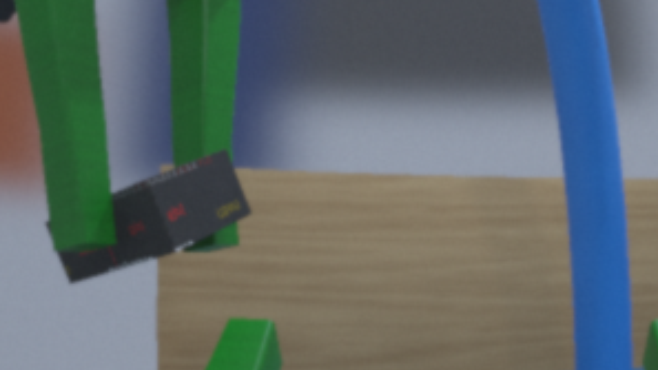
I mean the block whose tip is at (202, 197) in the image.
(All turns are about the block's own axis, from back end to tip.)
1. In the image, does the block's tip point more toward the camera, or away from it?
toward
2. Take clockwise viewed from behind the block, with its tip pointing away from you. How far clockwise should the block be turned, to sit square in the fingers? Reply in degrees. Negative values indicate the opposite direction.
-19.6
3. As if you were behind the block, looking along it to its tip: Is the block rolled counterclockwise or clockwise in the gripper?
clockwise
